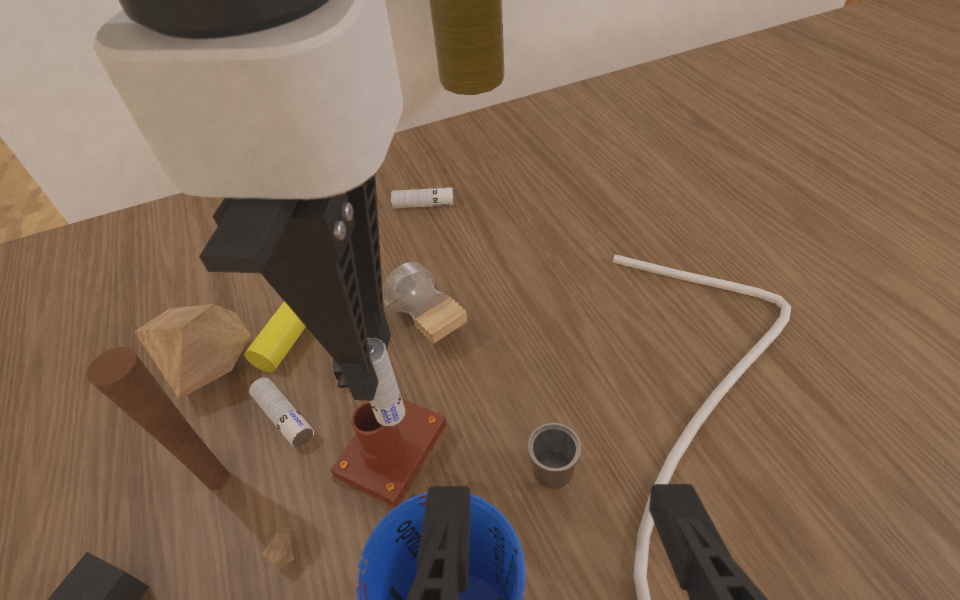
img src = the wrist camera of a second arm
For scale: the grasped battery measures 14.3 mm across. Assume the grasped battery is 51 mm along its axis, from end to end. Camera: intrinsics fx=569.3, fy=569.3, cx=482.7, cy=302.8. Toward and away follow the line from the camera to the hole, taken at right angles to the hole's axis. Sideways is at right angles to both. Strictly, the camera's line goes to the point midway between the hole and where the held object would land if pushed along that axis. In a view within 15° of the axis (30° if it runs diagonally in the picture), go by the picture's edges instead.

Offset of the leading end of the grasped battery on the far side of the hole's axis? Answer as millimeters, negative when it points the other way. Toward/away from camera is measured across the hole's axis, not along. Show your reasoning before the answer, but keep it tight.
Bottom at [390, 413], hole at [370, 417]
Gap along the axis ≈ 3.4 mm
Pushed straight in, it lands at [391, 417]
Its miss has a component of 8.4 px towards the camera
Scale that way ≈ 1.73 px/mm
Offset = 8.4 / 1.73 = 4.9 mm
So: -4.9

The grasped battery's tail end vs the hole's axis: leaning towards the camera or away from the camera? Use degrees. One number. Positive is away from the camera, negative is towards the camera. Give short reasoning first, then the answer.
If it were straight, the grasped battery would be seen about 33° from end-on
It's seen about 33° from end-on
Its tail end leans 33 - 33 = 0°
So: 0

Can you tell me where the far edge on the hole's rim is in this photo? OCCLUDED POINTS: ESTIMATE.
[365, 404]

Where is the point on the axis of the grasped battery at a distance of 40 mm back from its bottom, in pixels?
[373, 364]

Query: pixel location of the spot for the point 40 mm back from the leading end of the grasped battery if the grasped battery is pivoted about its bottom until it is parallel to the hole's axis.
[373, 364]
